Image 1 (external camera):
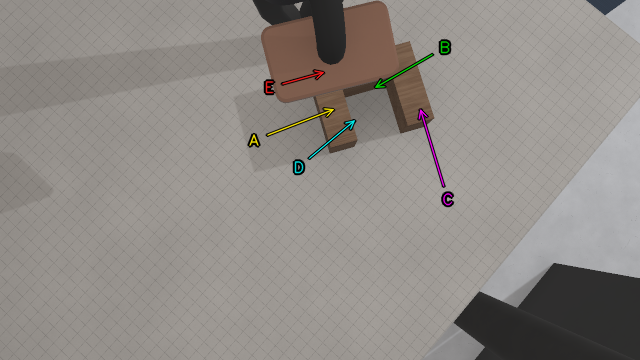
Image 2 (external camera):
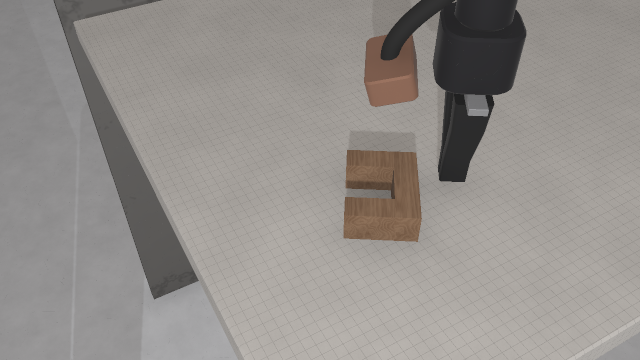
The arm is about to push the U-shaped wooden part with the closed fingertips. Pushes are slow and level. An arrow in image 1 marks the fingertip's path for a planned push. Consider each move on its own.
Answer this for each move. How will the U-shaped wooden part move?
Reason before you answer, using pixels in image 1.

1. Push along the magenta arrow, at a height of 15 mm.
Center of mass: [366, 93]
Path: [443, 186] to [420, 110]
Looking along the push, its line passes 36 mm right of the center of mass.
Pushing on the right turns it counterclockwise.
Answer: It slides, and turns counterclockwise by about 15° (seen from above).

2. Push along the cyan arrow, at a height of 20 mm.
Center of mass: [366, 93]
Path: [309, 158] to [354, 121]
Looking along the push, its line passes 11 mm right of the center of mass.
Pushing on the right turns it counterclockwise.
Answer: It slides, and turns counterclockwise by about 5° (seen from above).
